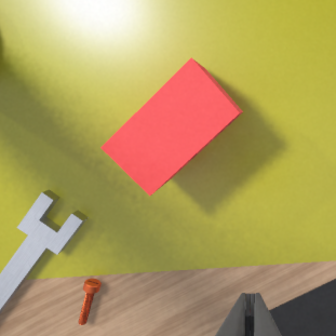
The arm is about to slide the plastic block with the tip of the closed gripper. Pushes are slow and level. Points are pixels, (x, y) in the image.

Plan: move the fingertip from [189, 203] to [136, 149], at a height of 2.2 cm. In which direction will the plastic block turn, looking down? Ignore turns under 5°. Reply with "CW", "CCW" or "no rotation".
CW
